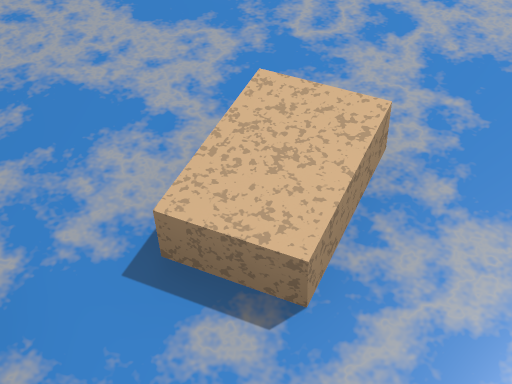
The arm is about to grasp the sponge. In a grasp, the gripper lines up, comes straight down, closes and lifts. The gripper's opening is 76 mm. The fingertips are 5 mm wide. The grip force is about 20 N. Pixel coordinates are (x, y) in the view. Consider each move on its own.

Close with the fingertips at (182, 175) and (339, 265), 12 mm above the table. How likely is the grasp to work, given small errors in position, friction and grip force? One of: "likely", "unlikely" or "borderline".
likely

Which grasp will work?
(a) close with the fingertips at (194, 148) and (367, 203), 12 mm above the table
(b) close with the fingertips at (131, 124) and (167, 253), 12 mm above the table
(a)

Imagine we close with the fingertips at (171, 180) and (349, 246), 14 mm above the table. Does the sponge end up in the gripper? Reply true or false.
true

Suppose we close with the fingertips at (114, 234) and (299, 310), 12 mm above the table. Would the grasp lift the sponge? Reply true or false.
false

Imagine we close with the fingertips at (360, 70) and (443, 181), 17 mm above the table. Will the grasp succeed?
No.

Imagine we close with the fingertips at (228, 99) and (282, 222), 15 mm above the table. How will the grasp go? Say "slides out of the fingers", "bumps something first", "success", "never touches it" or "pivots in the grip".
bumps something first

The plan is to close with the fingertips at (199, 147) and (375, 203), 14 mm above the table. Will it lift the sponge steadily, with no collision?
Yes

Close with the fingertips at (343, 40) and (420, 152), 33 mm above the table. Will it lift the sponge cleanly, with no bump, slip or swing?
No

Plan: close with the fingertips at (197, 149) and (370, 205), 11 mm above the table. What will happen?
It's held firmly, and lifts cleanly.

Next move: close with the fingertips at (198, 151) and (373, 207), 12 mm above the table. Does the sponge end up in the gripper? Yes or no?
Yes
